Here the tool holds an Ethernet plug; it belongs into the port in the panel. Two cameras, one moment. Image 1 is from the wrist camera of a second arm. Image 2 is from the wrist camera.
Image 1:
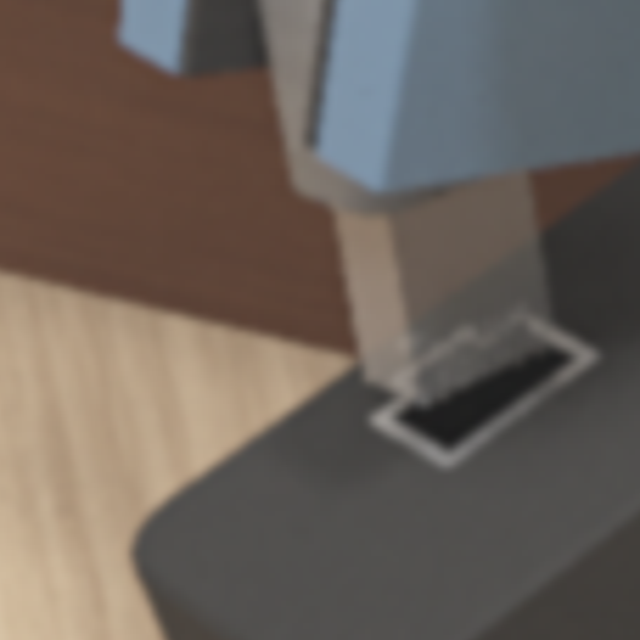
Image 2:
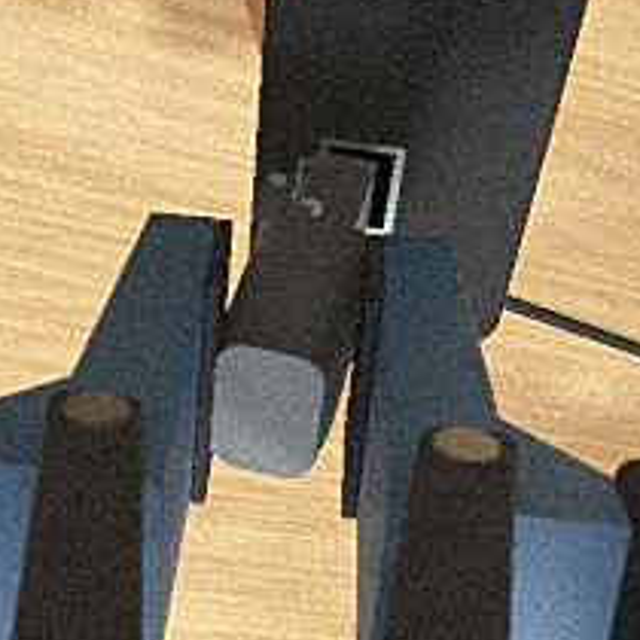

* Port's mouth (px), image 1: [484, 388]
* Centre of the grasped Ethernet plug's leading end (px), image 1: [460, 363]
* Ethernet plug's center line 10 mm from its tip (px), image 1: [438, 232]
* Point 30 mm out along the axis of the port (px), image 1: [364, 35]
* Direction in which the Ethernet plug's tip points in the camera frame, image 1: [0.13, 0.92, 0.36]
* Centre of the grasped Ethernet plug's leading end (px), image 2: [340, 199]
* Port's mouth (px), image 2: [356, 188]
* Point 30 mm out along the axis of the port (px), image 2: [323, 415]
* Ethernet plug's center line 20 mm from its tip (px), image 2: [300, 312]
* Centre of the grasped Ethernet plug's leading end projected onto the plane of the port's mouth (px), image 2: [341, 188]
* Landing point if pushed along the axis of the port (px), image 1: [467, 382]
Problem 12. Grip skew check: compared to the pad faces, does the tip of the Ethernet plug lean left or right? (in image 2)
Right
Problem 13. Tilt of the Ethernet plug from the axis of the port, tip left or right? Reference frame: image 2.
Right
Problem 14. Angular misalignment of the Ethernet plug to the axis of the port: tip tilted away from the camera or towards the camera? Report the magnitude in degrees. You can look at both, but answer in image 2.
13° away
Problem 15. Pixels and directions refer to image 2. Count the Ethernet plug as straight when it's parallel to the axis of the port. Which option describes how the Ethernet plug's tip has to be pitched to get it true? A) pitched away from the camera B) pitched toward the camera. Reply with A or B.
B
